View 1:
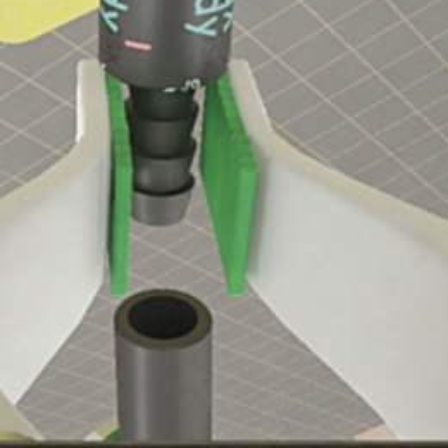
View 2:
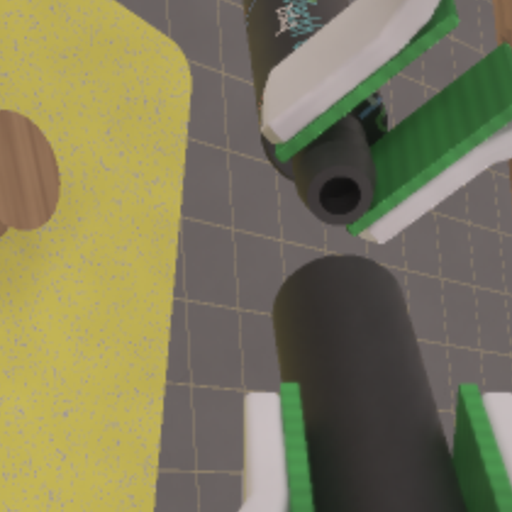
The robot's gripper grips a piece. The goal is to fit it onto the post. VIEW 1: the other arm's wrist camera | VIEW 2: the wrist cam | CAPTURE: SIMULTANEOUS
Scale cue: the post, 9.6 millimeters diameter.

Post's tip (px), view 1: (156, 211)
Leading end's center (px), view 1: (162, 317)
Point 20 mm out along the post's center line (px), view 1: (150, 339)
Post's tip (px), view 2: (339, 195)
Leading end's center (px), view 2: (338, 311)
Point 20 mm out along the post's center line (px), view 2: (358, 273)
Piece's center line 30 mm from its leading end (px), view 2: (377, 489)
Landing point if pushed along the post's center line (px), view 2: (322, 232)
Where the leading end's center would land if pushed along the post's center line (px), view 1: (168, 194)
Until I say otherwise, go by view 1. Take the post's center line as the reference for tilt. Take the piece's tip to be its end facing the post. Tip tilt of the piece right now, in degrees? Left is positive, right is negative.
+3.2°
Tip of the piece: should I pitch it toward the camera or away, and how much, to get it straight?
Away, 1.8°
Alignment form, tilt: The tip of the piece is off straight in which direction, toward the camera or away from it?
The tip is off straight by 1.8° toward the camera.
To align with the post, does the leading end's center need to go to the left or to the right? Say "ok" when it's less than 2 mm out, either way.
ok
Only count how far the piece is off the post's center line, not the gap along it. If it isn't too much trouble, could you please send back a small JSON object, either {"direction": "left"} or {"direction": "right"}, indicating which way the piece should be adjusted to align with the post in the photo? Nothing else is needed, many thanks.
{"direction": "left"}
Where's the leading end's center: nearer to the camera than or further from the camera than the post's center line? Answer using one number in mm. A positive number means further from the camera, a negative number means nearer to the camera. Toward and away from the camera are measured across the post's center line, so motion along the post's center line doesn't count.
4.6
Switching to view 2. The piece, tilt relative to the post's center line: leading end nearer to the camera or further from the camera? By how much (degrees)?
Nearer, 3.6 deg
